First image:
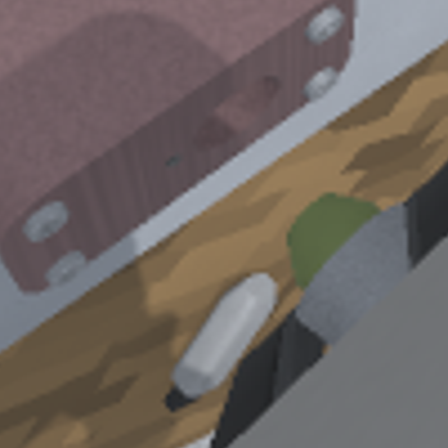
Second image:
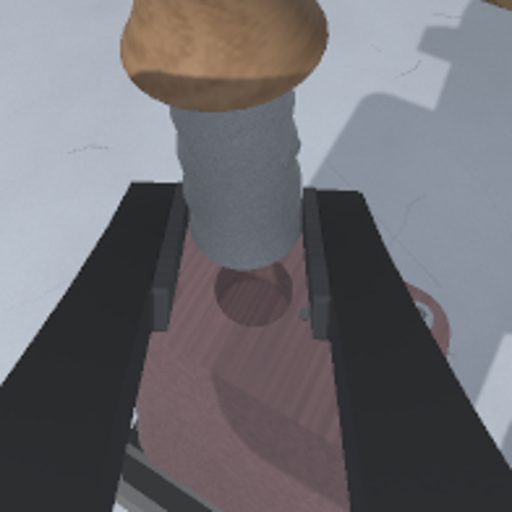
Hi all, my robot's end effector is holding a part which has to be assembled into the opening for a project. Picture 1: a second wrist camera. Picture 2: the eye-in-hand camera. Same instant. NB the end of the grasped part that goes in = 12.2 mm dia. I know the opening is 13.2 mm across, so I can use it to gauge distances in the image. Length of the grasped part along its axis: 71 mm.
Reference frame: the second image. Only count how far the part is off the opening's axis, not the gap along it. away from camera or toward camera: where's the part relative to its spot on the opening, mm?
toward camera, 5.6 mm
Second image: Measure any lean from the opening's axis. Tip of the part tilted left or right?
Right
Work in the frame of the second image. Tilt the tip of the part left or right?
Left
